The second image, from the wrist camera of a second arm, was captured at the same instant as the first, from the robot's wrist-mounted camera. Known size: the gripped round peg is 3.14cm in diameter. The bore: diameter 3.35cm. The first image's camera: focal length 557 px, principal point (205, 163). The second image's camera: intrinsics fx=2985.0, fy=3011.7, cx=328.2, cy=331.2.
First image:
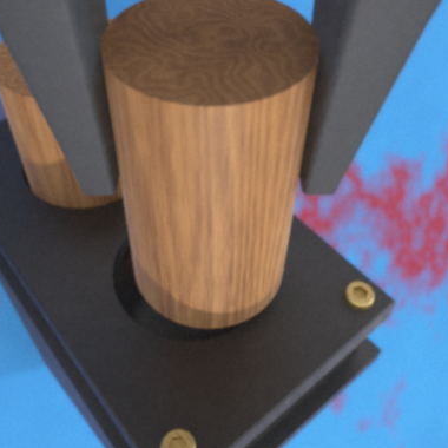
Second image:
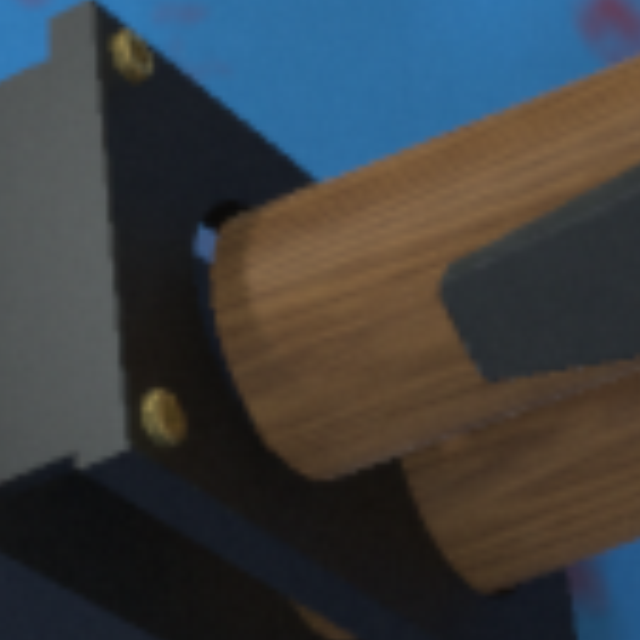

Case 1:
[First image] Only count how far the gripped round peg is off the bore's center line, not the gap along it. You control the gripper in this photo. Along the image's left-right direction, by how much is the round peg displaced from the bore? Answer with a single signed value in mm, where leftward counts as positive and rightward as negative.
-3.7 mm

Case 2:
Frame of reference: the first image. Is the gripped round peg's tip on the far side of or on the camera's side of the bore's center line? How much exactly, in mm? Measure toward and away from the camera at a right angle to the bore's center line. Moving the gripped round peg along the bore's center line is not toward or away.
far side, 0.3 mm

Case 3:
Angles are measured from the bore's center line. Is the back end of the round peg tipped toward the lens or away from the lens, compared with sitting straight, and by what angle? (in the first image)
Away from the lens, 1.9°
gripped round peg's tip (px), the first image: (208, 260)
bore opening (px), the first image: (191, 267)
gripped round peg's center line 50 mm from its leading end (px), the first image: (209, 61)
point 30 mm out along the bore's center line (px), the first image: (188, 172)
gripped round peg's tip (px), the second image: (285, 347)
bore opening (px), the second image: (277, 337)
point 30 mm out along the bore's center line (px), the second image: (504, 242)
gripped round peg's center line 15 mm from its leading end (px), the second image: (400, 303)
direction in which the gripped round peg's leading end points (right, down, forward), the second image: [-0.86, 0.32, 0.40]
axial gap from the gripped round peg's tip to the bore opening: 2.1 mm
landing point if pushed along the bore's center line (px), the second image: (269, 353)
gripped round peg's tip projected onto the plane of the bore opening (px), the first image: (208, 266)

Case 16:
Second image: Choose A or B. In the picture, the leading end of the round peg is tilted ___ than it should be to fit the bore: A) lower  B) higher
B

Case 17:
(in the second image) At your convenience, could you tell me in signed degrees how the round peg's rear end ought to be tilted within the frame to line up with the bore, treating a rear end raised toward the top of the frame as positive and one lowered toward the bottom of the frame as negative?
+1.8°
